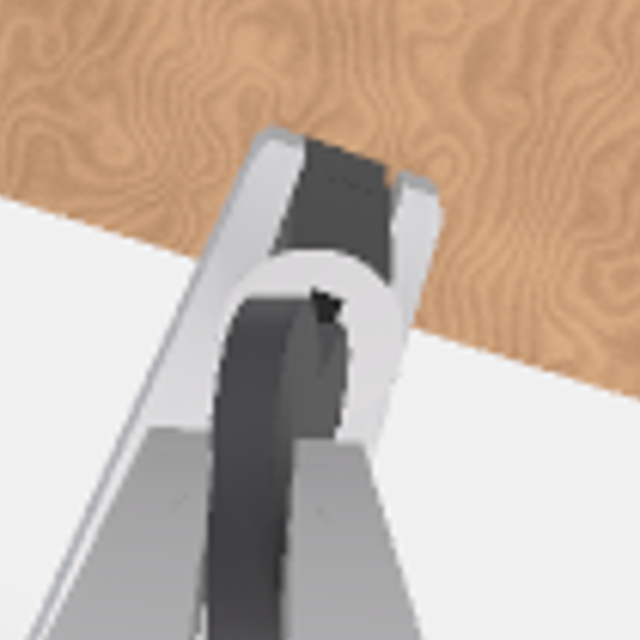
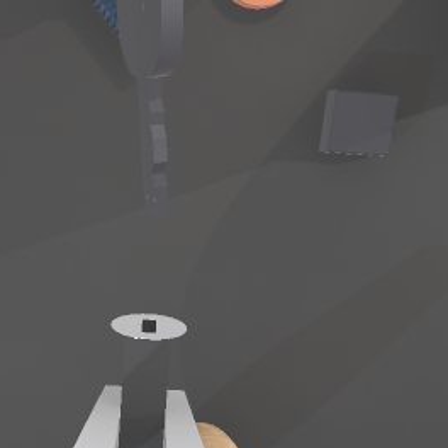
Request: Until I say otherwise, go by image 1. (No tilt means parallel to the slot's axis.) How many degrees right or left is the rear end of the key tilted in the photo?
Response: 6° left.
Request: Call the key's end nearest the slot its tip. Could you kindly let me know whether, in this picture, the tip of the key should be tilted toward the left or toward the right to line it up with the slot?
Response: The tip should be tilted toward the left.
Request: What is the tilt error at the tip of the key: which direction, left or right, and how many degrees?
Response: Right, 6°
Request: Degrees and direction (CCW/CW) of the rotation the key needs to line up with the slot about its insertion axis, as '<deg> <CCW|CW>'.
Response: 19 CW
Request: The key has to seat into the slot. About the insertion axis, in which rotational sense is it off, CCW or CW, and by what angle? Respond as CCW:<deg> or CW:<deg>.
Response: CCW:19
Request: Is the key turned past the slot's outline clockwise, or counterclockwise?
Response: counterclockwise
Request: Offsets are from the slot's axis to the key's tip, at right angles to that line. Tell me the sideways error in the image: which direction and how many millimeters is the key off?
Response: Right, 1.3 mm
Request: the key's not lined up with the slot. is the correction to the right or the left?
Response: to the left
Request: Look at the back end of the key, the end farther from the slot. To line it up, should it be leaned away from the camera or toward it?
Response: Away
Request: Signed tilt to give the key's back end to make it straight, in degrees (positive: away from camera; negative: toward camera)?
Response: +3°
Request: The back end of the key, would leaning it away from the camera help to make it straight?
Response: Yes
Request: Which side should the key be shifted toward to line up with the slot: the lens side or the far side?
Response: the far side
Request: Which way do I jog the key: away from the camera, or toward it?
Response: away
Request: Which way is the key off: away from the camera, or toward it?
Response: toward
